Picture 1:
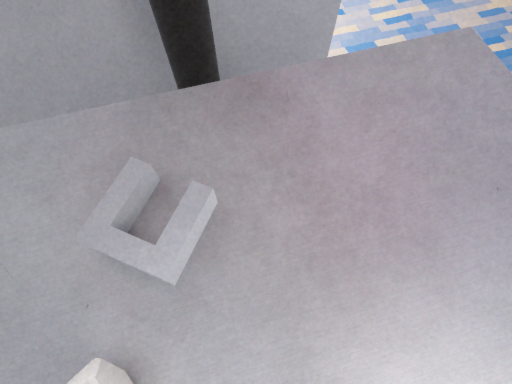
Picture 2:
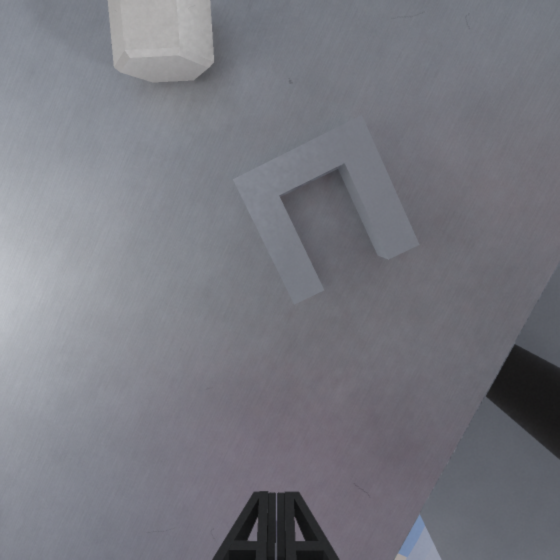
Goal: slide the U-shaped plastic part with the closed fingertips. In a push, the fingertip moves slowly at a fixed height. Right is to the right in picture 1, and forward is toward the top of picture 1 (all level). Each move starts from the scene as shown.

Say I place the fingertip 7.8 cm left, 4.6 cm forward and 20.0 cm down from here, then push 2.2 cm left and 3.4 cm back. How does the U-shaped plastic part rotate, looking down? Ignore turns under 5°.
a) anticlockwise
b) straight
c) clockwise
a

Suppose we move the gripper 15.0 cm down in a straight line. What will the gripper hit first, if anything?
Nothing

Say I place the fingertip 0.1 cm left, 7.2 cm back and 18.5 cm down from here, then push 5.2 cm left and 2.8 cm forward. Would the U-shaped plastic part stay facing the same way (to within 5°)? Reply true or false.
true

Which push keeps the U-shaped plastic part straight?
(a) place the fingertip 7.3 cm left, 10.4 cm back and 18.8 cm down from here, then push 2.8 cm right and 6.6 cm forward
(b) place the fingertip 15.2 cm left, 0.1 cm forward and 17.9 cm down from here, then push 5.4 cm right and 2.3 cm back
(b)

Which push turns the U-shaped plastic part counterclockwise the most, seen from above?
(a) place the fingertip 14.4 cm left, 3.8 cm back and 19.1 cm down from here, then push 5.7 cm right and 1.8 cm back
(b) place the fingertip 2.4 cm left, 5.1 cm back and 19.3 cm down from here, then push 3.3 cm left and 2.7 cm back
(a)
